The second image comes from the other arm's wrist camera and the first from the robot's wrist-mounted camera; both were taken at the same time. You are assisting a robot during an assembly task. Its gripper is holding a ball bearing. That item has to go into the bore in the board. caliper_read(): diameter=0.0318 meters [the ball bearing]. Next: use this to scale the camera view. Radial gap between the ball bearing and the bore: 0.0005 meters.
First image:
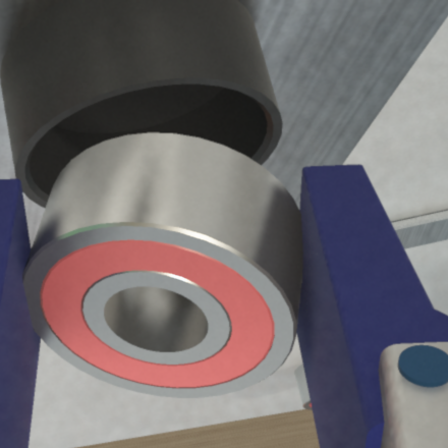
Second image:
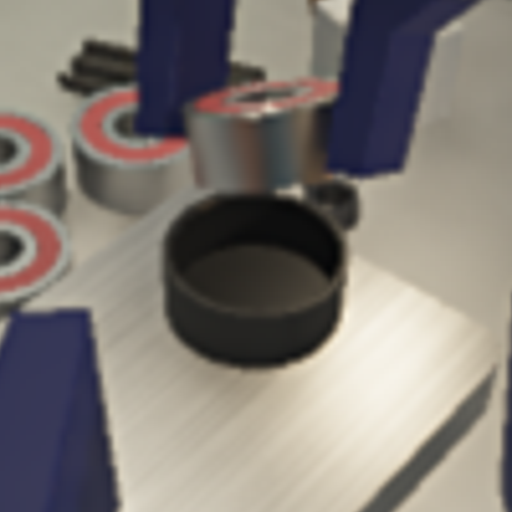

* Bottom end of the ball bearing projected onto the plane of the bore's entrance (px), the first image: (152,129)
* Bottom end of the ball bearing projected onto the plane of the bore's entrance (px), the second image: (274,228)
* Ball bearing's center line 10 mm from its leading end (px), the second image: (270,117)
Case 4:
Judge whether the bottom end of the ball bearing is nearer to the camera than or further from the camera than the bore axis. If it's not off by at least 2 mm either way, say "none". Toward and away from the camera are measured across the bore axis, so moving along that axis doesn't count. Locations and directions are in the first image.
Nearer
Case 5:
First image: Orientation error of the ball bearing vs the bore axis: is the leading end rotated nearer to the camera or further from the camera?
Further
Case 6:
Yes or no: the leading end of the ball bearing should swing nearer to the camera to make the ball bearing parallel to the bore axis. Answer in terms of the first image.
Yes
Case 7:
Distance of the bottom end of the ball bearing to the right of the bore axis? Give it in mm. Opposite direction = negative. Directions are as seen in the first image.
+1.0
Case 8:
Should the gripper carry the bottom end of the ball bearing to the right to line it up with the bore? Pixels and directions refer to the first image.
No
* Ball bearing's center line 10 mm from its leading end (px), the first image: (161,293)
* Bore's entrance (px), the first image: (150,156)
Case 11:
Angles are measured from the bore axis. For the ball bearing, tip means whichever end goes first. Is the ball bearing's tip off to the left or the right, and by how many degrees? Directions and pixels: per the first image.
The right, 19°
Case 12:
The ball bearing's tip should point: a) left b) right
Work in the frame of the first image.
a
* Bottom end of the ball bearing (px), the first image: (175,231)
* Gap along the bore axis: 14.6 mm
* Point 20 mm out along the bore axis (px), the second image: (259,167)
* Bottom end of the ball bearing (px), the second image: (277,169)
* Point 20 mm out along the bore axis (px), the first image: (181,292)
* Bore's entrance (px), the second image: (256,249)
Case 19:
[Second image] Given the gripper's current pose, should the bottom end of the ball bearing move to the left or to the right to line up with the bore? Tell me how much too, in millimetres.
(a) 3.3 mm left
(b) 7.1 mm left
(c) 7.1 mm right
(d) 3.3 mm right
a
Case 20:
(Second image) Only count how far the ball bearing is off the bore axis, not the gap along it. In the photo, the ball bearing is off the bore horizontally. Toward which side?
The right side
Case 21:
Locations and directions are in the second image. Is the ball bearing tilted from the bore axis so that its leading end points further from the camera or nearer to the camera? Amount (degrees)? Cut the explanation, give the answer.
Nearer, 26 deg
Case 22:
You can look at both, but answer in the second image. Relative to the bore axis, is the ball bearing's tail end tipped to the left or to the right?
Left
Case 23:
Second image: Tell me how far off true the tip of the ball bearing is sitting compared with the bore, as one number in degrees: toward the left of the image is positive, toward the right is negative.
-11°
